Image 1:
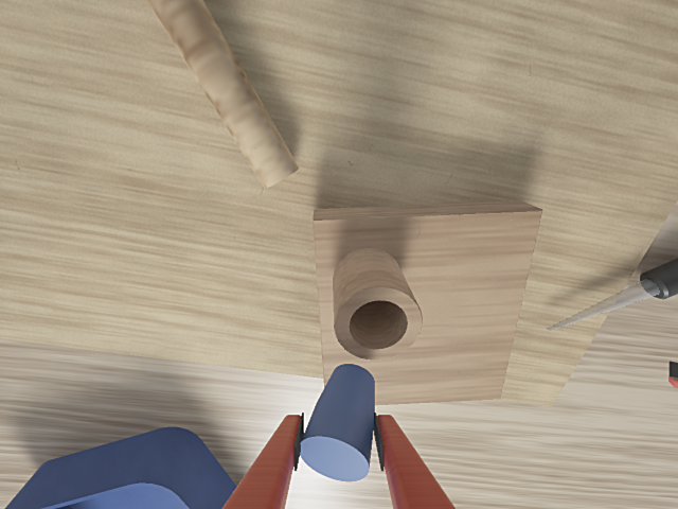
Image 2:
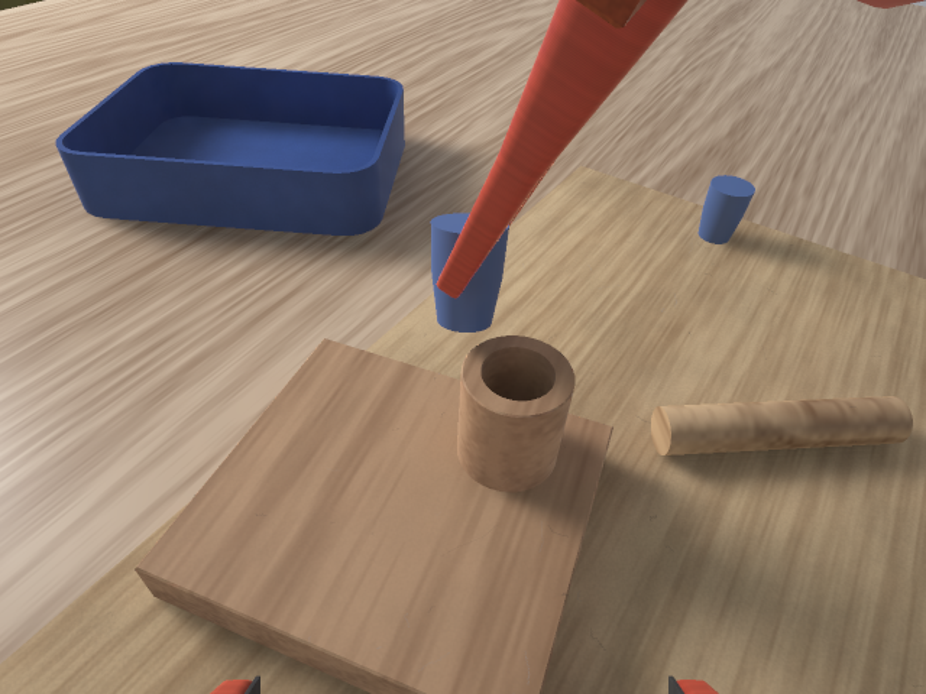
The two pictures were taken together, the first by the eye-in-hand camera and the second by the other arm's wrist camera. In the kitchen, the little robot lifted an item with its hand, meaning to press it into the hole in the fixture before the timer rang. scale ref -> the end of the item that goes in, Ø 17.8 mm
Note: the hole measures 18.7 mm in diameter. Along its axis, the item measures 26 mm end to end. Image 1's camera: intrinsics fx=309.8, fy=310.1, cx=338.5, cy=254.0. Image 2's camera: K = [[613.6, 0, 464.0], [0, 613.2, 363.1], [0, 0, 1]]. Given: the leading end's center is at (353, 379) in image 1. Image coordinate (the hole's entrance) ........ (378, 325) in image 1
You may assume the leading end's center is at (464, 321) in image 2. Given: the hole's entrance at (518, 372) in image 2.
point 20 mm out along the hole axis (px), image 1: (389, 372)
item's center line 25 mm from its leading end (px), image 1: (333, 457)
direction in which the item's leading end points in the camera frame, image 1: [0.25, -0.47, 0.85]
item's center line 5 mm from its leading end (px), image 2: (465, 303)
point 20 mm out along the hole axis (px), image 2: (527, 311)
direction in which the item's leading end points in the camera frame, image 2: [-0.05, 0.88, 0.47]
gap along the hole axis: 0.004 m
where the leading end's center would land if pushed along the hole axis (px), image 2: (463, 332)
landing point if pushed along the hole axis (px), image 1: (352, 370)
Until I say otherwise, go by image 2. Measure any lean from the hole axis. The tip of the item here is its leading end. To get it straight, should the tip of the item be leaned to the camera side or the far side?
Lean it 17° to the far side.
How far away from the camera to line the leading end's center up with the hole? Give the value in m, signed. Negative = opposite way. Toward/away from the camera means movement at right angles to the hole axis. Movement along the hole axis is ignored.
-0.013
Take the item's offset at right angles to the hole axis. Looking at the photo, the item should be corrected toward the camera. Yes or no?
Yes
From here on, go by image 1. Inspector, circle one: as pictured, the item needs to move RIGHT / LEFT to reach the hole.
Right
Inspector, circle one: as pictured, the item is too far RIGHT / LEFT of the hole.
Left
